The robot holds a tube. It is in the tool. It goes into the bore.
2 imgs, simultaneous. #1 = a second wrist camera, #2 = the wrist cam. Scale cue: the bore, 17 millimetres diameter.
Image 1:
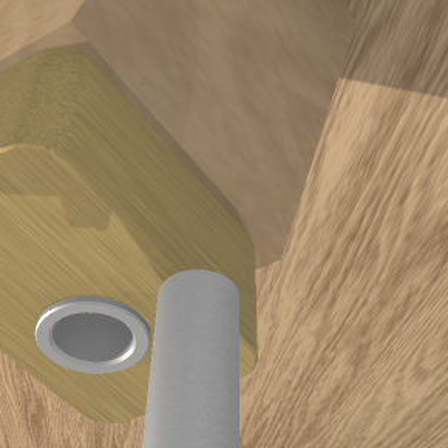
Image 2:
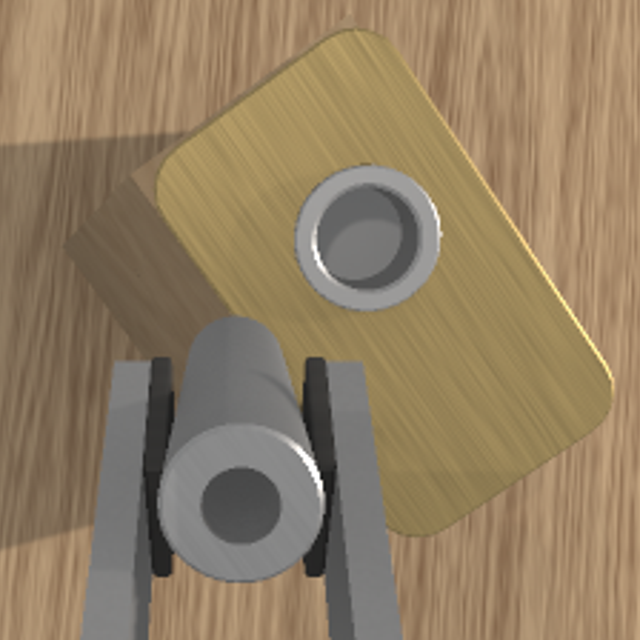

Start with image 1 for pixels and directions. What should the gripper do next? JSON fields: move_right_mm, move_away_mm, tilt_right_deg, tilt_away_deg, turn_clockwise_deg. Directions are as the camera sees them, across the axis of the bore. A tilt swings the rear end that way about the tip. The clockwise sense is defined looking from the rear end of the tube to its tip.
{"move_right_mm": -20.1, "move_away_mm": 21.7, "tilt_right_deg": 0, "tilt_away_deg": 0, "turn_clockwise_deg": 0}
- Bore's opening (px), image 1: [92, 340]
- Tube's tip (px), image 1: [198, 296]
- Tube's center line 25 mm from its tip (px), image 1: [191, 427]
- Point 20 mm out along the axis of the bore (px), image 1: [74, 437]
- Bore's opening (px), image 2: [367, 239]
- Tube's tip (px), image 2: [235, 363]
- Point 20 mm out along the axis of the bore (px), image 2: [387, 248]
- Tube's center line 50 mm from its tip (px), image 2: [238, 445]
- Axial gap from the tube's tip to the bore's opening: 3.4 mm
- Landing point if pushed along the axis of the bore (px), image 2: [235, 359]
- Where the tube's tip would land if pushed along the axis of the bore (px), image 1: [199, 281]
